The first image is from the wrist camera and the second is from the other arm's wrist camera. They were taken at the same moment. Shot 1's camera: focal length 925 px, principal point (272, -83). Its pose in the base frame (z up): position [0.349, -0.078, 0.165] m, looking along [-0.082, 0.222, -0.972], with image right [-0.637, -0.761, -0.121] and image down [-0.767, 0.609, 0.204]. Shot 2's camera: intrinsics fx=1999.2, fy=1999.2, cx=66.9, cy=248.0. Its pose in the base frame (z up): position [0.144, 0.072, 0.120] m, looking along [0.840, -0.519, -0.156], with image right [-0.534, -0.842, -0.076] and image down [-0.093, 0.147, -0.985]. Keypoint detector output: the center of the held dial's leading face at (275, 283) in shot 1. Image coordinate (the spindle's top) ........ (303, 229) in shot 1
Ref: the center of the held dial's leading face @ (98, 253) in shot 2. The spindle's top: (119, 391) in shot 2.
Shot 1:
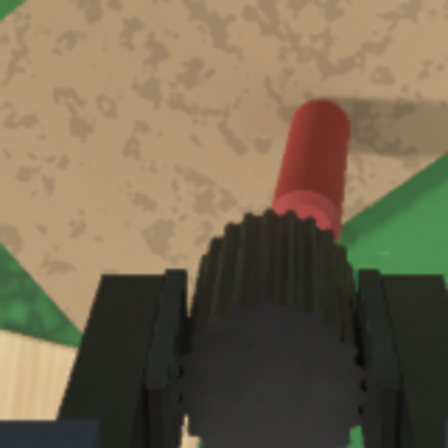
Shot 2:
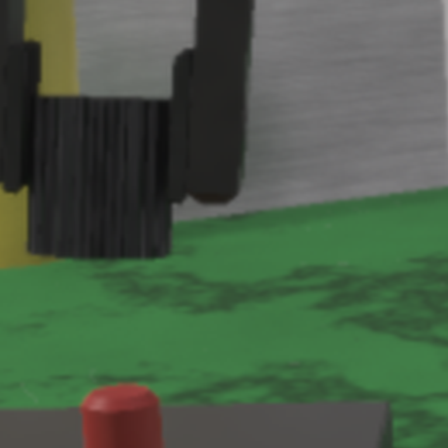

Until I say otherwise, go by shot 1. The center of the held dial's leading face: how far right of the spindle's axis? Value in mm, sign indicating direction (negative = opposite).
-1.8
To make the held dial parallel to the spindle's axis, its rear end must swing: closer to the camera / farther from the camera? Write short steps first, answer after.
If it were straight, the held dial would be seen about 34° from end-on
It's seen about 29° from end-on
Its rear end leans 34 - 29 = 5° closer to the camera, so its leading end points farther from the camera
Answer: farther
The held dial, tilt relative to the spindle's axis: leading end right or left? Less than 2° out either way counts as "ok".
left
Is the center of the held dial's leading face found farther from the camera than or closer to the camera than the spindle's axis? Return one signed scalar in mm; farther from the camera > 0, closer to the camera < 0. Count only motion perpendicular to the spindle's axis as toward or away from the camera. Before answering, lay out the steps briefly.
Shot 1: leading end at (275, 283), spindle at (303, 229)
Shot 2: leading end at (98, 253), spindle at (119, 391)
Let g be the gap along the axis, d the offset away from shot 1's camera, and s the offset to the right in shot 1
s ≈ -1.8 mm
In shot 1 it looks 5.3 mm out along the axis: 0.51 g + 0.86 d + 0.01 s = 5.3
In shot 2 it looks 14.2 mm out along the axis: 0.97 g - 0.22 d - 0.06 s = 14.2
Solving: g = 14.0 mm, d = -2.1 mm
Answer: -2.1
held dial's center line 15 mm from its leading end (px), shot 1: (271, 382)
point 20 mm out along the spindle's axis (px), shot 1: (283, 349)
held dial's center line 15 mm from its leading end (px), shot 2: (103, 107)
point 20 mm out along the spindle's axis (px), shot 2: (105, 198)
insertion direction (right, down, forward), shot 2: [0.08, 0.98, 0.16]
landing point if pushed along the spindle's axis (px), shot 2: (108, 386)
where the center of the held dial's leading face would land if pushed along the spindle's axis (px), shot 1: (290, 207)
